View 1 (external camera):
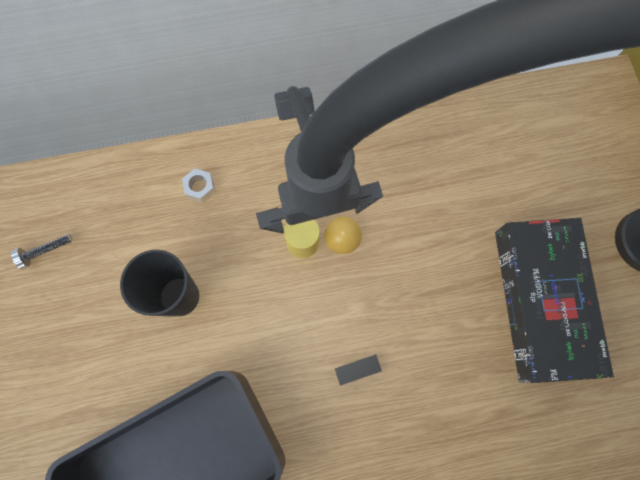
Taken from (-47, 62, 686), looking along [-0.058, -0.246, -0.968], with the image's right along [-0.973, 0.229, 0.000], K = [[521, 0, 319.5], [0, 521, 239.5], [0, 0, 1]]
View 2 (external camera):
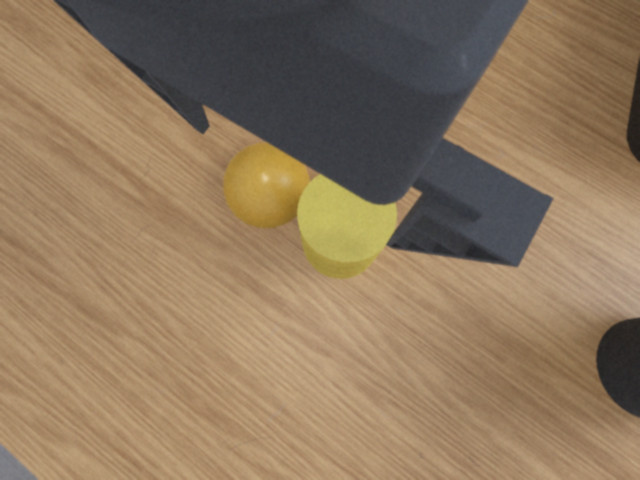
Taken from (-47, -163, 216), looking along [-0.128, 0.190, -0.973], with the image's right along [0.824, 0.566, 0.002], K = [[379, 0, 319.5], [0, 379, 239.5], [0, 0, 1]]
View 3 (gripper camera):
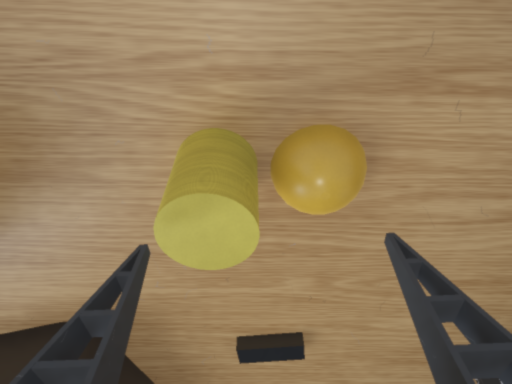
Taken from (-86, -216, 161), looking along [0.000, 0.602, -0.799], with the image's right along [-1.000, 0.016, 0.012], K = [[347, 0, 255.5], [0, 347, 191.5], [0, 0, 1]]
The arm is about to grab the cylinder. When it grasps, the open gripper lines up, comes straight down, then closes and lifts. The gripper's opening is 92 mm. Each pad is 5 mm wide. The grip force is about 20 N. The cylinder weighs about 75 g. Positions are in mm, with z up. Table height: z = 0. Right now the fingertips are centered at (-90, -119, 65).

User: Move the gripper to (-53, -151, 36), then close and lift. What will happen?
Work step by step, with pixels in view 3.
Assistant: Open fingertips: (58, 143) and (286, 131)
Their height above the table: 36 mm
Way in: clear.
Between the pads: nothing. They close 12 mm to the side of it.
Answer: The fingers miss it, and close on air.

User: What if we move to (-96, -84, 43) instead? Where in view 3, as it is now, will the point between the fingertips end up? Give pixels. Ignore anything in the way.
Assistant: (277, 260)
